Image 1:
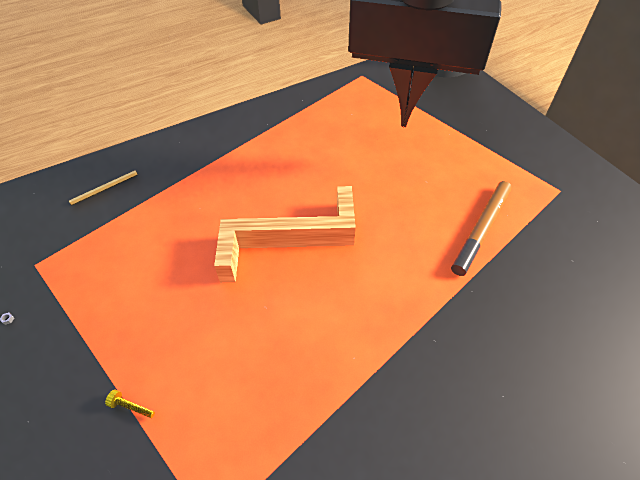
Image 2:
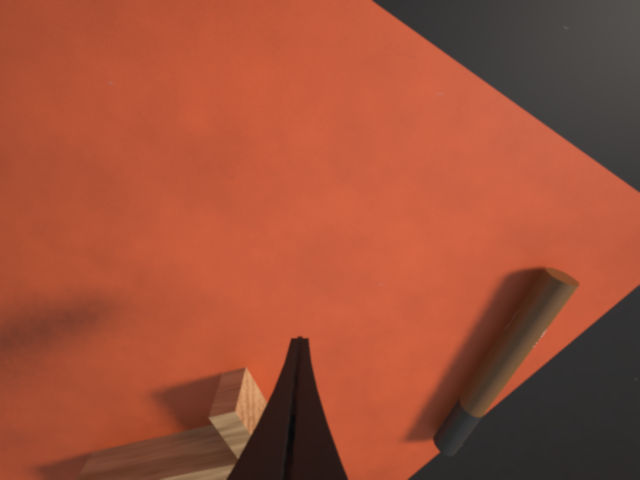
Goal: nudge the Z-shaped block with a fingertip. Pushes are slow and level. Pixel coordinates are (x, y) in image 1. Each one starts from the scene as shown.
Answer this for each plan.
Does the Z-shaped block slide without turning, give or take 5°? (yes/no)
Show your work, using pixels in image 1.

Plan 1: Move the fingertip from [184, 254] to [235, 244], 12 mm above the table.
Center of mass: [288, 232]
The line of the push goes through the center of mass.
That leaves almost no lever to turn it.
Answer: yes

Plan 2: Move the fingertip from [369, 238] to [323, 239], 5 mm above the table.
Center of mass: [288, 232]
Looking along the push, its line passes 3 mm left of the center of mass.
That leaves almost no lever to turn it.
Answer: yes

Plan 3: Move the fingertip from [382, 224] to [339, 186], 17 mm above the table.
Center of mass: [288, 232]
Looking along the push, its line passes 85 mm right of the center of mass.
Pushing on the right turns it counterclockwise.
Answer: no

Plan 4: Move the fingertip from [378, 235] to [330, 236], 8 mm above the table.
Center of mass: [288, 232]
Looking along the push, its line passes 1 mm left of the center of mass.
That leaves almost no lever to turn it.
Answer: yes

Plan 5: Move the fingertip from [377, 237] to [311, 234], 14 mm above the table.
Center of mass: [288, 232]
Looking along the push, its line passes 1 mm right of the center of mass.
That leaves almost no lever to turn it.
Answer: yes
